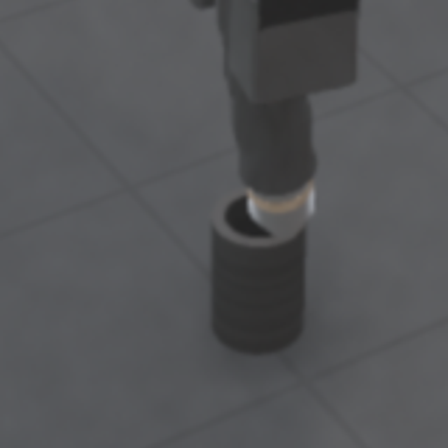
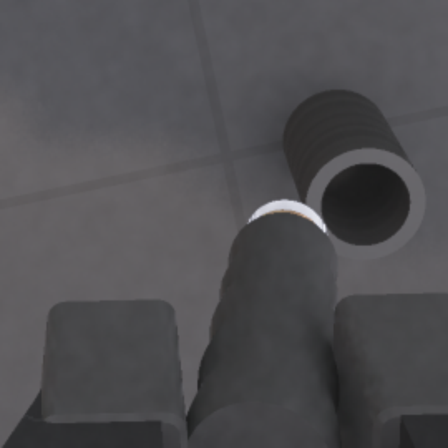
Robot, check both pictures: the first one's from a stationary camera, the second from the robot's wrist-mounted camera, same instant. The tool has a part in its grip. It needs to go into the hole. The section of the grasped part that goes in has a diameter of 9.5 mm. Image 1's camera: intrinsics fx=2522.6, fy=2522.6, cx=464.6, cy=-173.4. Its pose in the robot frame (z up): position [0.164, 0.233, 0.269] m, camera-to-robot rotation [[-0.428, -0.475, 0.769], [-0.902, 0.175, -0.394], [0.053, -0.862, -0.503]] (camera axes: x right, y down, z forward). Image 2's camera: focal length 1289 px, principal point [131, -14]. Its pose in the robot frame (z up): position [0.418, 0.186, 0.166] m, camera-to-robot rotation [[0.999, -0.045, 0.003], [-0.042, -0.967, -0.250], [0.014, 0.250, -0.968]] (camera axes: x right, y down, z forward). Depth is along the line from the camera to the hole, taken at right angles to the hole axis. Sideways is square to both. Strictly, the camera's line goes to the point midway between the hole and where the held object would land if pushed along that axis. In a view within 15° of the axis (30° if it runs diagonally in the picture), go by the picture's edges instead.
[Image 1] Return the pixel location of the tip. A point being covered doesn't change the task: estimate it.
[285, 225]

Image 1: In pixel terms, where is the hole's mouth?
[259, 215]

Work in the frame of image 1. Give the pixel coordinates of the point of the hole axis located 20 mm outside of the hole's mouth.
[261, 110]

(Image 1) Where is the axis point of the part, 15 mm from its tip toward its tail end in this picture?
[276, 160]

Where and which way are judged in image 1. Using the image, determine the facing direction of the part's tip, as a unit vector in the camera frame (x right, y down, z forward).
[0.03, 0.73, 0.68]

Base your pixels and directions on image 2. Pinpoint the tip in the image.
[287, 229]

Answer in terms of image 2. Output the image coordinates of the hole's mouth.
[365, 204]

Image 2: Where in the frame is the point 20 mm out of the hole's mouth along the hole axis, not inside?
[401, 282]

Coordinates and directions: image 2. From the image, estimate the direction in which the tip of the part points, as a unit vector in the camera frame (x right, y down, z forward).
[0.15, -0.09, 0.98]

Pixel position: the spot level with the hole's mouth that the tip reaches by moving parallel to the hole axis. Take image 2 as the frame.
[281, 208]

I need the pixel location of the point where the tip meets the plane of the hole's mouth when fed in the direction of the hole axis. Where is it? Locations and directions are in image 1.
[284, 256]

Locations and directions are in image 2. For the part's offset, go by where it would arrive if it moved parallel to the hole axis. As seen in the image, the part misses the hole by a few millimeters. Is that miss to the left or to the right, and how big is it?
To the left, 9.7 mm

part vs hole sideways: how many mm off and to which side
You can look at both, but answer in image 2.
9.7 mm, left

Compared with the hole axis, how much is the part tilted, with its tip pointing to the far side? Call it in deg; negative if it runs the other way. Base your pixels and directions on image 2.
12

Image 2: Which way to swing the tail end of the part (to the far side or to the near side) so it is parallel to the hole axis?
Far side

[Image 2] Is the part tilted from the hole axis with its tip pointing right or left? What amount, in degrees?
6° right

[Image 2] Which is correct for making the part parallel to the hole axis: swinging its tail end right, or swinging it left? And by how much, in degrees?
6° right

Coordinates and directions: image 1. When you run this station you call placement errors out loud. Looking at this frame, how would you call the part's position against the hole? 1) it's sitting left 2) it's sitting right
2

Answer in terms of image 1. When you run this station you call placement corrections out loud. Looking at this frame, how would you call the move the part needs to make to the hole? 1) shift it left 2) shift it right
1
